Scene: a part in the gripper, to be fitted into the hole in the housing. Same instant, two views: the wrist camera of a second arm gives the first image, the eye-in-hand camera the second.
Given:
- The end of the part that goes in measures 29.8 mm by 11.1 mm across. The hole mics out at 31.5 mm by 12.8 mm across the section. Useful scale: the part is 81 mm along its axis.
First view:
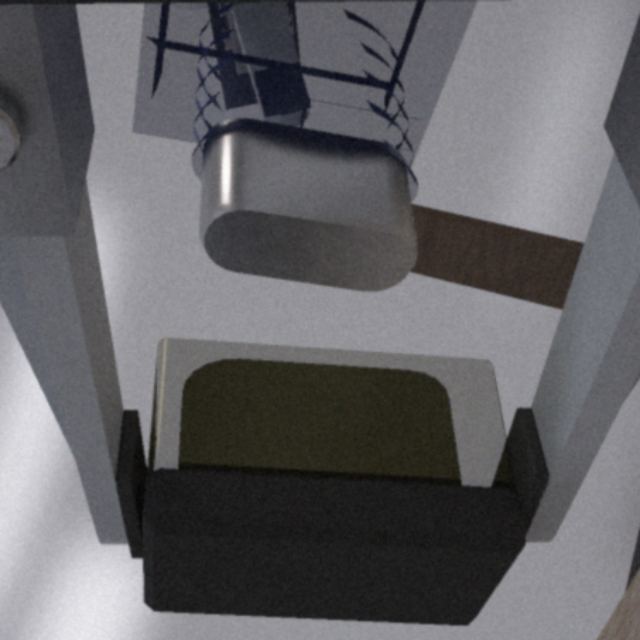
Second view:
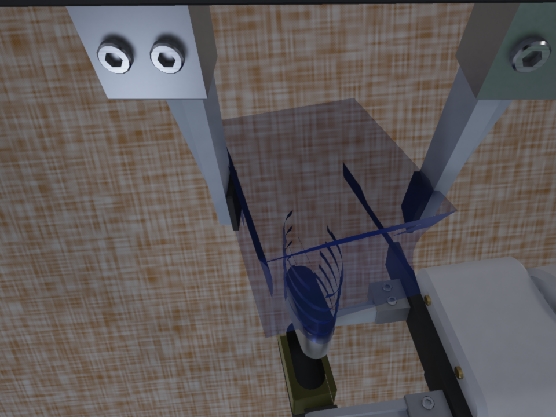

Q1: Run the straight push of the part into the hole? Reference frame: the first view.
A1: Not yet. Turn the part 5.6 degrees clockwise, as seen from its tail end. Then slide it straight in.

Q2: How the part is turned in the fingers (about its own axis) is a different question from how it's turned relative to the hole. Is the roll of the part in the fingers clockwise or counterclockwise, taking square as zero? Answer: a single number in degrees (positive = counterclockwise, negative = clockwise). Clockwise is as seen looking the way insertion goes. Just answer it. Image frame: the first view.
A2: 18.6
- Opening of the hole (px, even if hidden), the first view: (316, 400)
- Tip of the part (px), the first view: (309, 252)
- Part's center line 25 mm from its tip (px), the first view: (304, 137)
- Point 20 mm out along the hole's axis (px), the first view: (310, 281)
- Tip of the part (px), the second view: (306, 324)
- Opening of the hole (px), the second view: (304, 352)
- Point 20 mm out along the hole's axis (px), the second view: (306, 330)
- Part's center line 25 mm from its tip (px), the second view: (309, 288)
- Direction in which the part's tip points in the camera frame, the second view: [0.02, 0.72, 0.69]
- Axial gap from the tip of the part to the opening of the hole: 25.3 mm
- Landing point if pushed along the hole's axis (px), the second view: (305, 352)
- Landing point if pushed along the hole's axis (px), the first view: (316, 400)
